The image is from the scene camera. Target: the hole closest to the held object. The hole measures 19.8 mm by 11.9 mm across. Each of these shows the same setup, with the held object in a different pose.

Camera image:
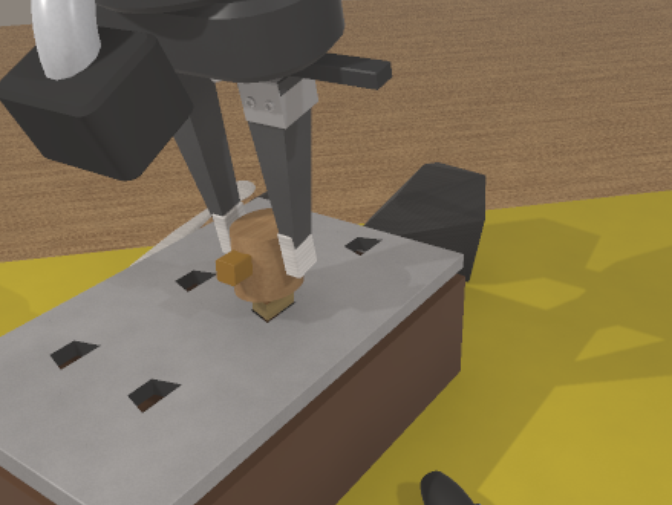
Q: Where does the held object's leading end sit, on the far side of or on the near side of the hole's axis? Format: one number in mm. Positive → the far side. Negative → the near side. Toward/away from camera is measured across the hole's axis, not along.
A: 0.0

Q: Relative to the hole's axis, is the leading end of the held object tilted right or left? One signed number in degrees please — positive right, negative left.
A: 0

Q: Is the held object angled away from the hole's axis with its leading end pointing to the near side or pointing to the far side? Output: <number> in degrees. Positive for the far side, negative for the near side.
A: 0

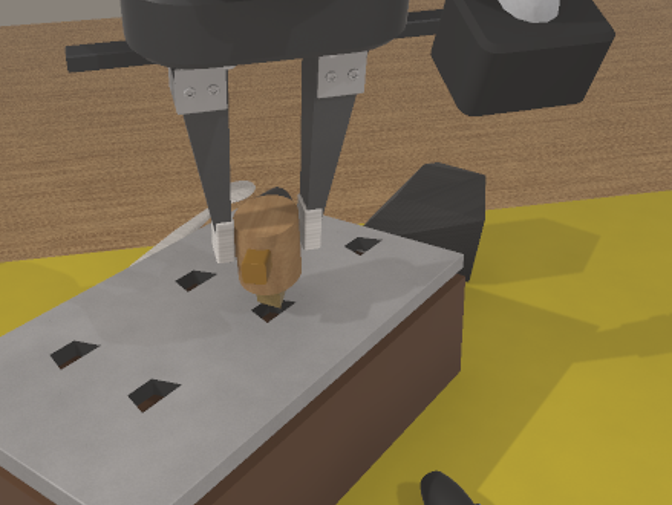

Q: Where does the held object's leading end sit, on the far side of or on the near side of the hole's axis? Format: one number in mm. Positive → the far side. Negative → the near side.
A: 3.9

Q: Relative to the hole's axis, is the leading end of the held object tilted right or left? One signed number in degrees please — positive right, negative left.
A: 1

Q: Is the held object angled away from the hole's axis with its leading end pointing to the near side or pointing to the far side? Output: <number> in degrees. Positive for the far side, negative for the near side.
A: 5

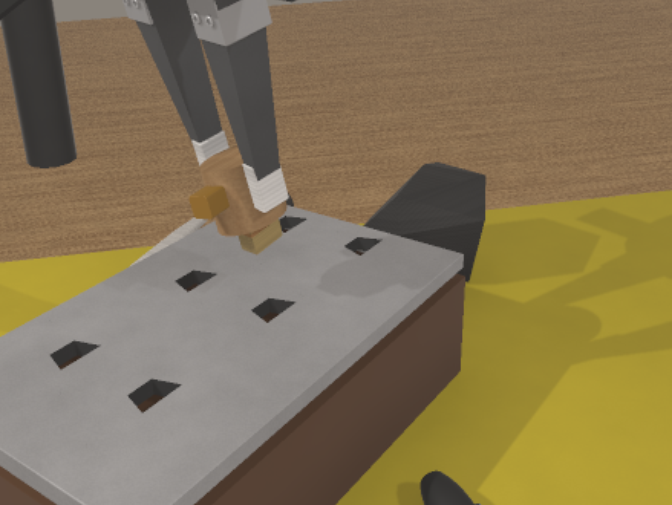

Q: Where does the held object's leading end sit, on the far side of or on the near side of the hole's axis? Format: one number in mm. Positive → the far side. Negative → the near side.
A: 4.6

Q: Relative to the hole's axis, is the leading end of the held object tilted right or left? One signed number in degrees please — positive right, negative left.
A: 11

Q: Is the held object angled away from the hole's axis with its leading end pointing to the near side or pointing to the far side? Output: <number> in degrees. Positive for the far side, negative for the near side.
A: -4
